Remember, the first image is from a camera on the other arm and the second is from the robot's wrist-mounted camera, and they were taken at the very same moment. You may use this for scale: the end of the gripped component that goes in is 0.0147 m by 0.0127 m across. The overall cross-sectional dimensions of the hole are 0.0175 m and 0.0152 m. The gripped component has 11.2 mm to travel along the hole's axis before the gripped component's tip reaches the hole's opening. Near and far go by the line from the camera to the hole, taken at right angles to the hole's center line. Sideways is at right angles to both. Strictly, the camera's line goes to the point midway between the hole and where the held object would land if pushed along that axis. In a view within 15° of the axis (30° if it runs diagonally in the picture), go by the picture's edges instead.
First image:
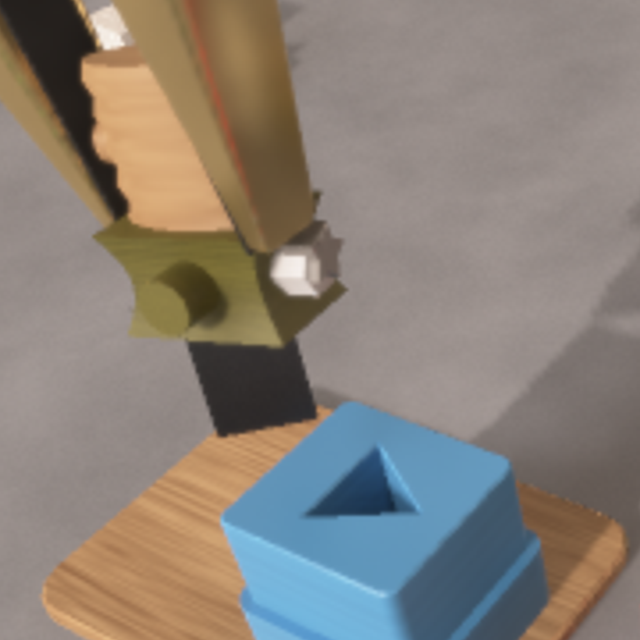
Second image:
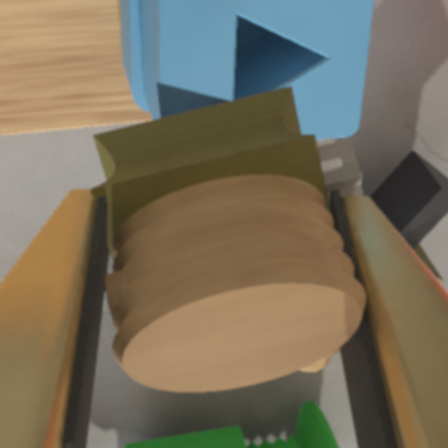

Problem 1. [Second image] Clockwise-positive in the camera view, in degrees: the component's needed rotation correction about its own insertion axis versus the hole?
12.6°
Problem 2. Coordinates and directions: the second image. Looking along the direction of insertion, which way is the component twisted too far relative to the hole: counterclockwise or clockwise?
counterclockwise
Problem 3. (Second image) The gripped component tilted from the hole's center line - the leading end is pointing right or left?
right
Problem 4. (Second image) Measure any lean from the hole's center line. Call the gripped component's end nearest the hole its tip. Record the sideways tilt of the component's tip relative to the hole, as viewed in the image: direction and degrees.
Right, 3.3°
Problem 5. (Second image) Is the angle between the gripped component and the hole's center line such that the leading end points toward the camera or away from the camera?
away
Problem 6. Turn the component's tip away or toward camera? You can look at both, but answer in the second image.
toward
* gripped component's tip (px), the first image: (270, 415)
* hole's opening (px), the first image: (366, 489)
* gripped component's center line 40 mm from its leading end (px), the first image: (190, 154)
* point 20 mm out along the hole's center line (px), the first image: (335, 386)
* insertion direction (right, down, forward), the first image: [0.09, 0.73, 0.68]
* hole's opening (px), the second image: (266, 63)
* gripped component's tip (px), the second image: (196, 118)
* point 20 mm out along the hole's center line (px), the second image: (305, 128)
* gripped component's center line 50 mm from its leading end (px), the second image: (237, 319)
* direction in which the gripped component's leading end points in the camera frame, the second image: [-0.06, -0.41, 0.91]
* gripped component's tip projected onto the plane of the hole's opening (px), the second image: (181, 82)
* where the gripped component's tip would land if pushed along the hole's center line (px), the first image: (290, 470)
